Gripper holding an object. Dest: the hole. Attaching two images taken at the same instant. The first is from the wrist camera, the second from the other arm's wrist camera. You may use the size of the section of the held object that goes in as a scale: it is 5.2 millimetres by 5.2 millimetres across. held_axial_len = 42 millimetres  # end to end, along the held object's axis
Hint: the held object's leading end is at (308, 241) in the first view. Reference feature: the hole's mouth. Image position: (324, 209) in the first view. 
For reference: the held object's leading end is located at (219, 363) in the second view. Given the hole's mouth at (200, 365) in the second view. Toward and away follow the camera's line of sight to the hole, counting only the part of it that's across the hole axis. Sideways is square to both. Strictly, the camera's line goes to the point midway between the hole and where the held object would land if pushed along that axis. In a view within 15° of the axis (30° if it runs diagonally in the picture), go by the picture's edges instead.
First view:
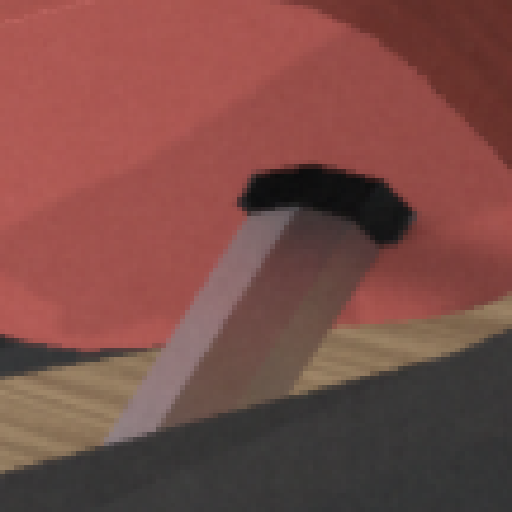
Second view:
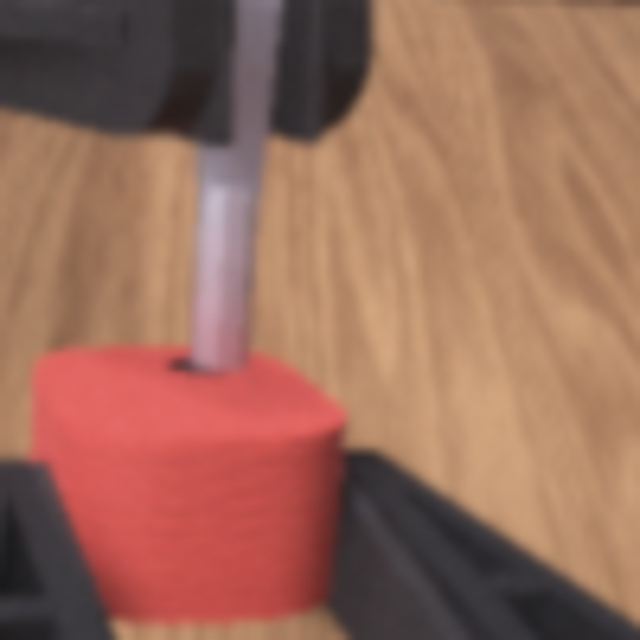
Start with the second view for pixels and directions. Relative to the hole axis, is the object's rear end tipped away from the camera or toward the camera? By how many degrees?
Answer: 0.1° toward

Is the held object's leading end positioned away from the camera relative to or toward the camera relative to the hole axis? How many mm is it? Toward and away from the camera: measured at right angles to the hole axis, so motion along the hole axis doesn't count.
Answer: 0.8 mm toward

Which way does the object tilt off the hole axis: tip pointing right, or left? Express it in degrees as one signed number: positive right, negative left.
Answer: 0.0

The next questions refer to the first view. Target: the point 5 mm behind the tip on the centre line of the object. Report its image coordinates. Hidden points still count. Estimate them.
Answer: (249, 333)

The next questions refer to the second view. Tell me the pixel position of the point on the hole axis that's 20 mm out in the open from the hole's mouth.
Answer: (211, 150)

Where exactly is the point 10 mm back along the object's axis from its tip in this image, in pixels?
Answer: (225, 256)

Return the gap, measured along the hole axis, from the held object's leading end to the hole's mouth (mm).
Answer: 0.5

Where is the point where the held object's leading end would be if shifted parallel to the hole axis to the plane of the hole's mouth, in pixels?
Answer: (219, 368)

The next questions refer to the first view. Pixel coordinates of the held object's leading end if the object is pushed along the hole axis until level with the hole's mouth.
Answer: (314, 232)
